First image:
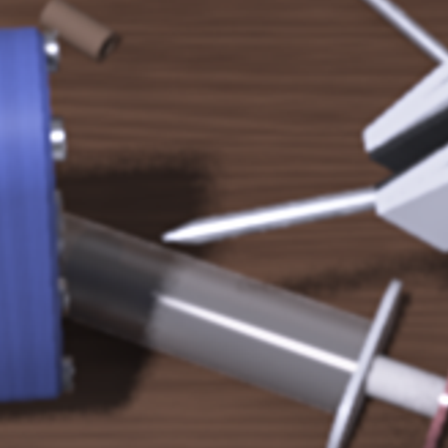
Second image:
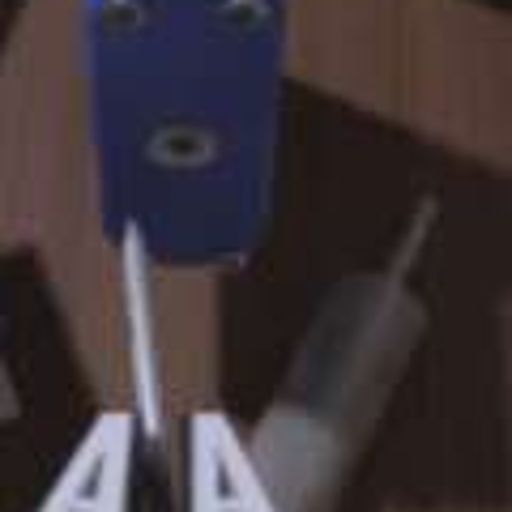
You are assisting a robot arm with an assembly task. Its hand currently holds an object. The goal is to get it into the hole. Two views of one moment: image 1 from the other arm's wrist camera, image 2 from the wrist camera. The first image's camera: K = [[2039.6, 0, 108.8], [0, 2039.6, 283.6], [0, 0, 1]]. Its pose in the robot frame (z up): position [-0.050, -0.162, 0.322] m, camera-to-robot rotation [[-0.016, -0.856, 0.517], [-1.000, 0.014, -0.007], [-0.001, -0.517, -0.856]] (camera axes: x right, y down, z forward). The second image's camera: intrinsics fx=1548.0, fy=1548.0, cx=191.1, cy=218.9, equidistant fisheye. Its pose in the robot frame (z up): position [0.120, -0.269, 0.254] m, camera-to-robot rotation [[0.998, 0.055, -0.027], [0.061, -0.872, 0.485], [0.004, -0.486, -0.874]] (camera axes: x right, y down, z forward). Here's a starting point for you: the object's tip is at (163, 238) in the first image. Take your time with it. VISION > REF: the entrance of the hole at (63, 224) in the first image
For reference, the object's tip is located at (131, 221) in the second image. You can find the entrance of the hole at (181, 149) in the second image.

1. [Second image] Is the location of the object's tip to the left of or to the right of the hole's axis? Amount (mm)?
6.5 mm left

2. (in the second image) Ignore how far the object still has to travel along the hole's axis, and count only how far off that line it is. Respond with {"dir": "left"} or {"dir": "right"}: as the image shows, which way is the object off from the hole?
{"dir": "left"}

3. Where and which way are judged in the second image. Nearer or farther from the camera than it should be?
nearer

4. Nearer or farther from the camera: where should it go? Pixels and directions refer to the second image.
farther

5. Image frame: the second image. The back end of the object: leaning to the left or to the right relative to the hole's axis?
right

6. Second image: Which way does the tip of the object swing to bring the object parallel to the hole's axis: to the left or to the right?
right

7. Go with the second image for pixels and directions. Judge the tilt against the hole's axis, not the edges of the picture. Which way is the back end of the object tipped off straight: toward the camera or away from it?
The back end is tipped toward the camera.
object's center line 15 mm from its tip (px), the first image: (266, 218)
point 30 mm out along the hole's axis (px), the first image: (267, 211)
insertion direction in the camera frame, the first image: [-1.00, 0.06, -0.04]
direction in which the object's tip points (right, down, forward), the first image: [-0.98, 0.19, -0.04]
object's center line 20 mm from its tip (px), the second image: (145, 356)
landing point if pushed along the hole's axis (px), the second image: (134, 131)
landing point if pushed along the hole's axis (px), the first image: (65, 244)

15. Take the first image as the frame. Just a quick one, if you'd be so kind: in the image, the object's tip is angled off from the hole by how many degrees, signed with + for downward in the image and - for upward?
+7°
